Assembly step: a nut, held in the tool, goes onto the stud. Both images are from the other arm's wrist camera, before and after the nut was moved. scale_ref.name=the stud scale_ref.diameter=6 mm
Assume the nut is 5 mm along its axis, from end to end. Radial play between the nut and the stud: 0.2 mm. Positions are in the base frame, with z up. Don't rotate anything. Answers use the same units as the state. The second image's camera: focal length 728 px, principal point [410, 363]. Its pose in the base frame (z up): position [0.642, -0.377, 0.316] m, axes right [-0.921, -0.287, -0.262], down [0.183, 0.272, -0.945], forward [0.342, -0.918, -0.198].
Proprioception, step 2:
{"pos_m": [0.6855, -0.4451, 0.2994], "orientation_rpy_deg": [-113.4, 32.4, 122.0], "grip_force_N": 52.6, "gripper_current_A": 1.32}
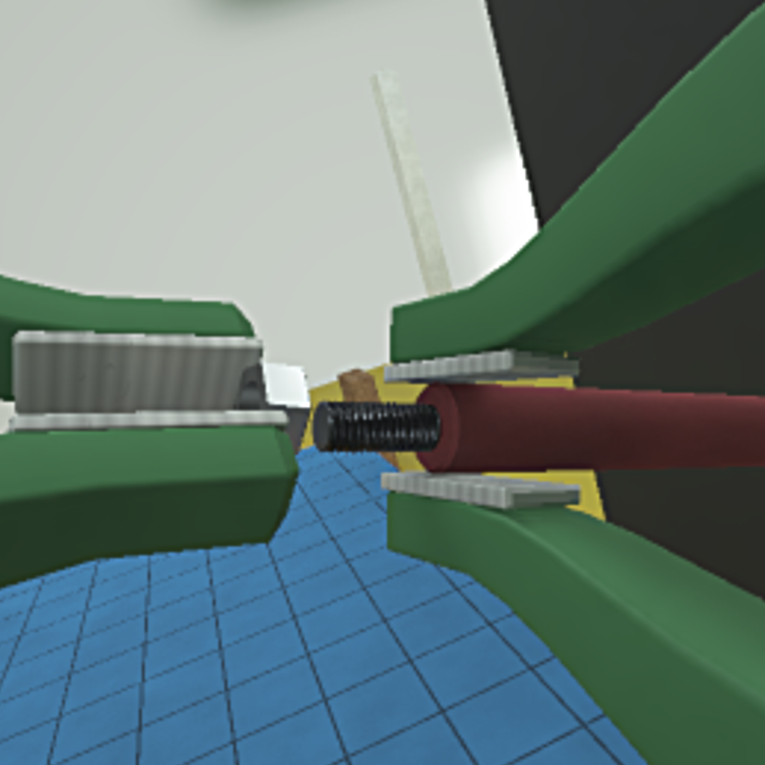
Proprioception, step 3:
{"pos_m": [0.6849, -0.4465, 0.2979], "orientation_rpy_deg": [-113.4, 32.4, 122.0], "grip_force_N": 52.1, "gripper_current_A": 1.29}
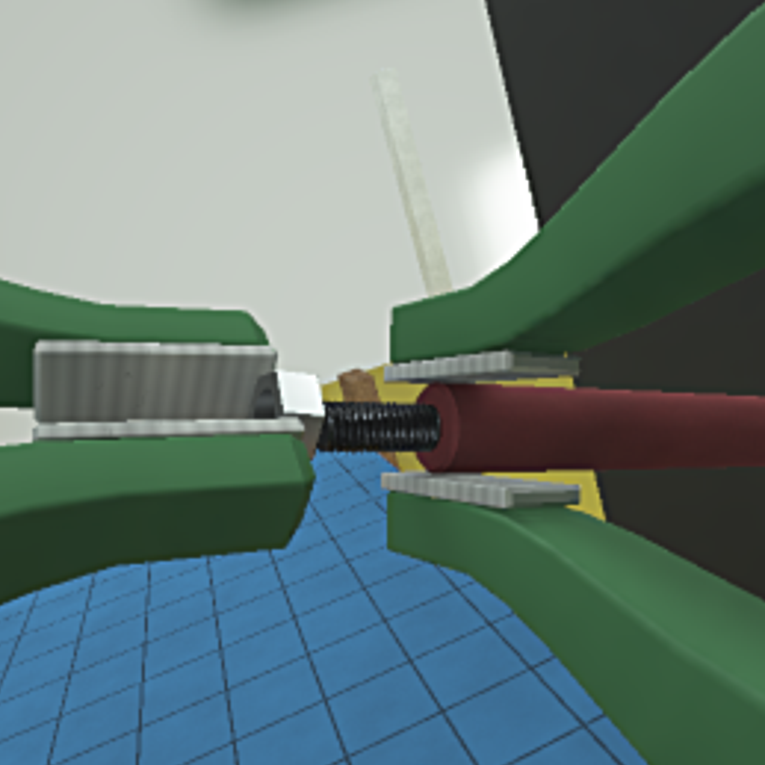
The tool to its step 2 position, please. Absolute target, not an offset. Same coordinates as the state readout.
[0.6855, -0.4451, 0.2994]
